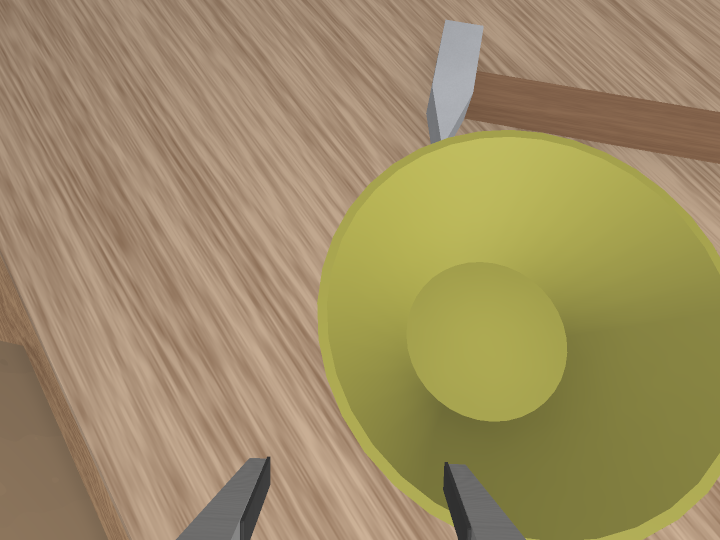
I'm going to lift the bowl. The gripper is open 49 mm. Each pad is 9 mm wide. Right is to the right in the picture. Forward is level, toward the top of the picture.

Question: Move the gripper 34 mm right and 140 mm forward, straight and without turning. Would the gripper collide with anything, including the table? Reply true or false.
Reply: false
